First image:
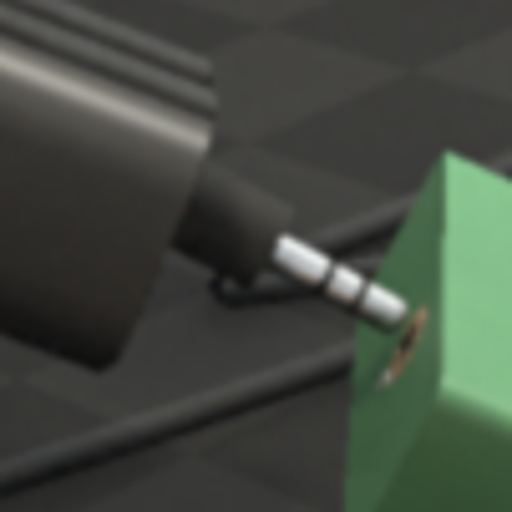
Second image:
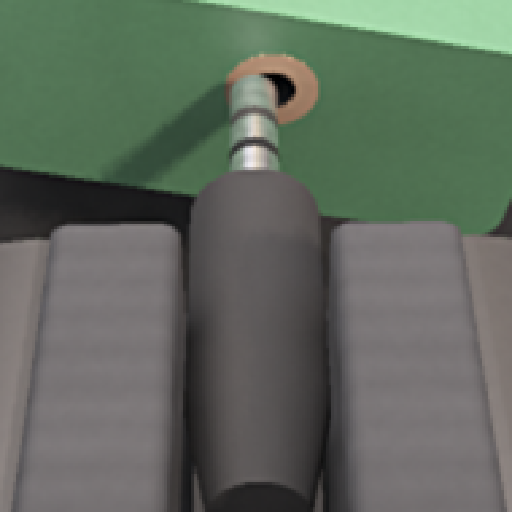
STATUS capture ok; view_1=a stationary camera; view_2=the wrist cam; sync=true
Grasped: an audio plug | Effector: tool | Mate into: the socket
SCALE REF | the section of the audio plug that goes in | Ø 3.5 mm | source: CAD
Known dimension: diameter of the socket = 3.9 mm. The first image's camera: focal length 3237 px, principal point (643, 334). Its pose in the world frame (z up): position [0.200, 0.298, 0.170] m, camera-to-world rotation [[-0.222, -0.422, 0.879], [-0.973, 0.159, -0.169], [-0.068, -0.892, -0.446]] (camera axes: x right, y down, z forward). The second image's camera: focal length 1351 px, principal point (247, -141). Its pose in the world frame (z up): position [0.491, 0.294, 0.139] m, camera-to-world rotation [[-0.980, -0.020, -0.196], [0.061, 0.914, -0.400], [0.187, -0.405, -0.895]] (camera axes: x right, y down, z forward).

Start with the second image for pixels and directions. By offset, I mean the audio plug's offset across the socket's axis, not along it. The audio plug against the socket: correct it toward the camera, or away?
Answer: away
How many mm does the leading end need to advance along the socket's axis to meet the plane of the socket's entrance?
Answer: 1 mm
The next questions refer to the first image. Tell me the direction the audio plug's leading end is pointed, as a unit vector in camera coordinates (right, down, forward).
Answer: [0.84, 0.48, 0.26]
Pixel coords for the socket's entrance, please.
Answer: (407, 342)
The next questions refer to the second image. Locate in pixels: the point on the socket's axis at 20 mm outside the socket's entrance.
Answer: (277, 299)
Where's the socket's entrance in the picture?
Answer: (271, 90)
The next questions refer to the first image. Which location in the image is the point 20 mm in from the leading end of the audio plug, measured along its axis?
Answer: (211, 216)
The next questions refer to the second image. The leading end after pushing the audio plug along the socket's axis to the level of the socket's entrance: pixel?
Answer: (253, 78)
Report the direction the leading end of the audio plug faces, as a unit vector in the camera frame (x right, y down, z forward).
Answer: [-0.01, -0.47, 0.88]
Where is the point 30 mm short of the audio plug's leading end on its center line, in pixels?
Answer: (257, 413)
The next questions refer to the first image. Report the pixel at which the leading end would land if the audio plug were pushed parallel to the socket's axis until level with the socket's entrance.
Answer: (412, 326)
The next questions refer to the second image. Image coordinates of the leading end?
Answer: (253, 89)
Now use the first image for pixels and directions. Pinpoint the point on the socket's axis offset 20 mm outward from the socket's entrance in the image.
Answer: (209, 255)
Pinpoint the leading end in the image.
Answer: (400, 321)
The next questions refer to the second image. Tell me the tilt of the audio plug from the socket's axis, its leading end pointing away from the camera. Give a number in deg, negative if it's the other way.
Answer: 5
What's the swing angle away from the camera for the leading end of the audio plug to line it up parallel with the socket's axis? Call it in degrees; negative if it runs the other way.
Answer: -5
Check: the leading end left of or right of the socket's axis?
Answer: left
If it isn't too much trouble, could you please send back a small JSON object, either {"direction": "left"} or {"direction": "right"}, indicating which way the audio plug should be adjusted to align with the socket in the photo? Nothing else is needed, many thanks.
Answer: {"direction": "right"}
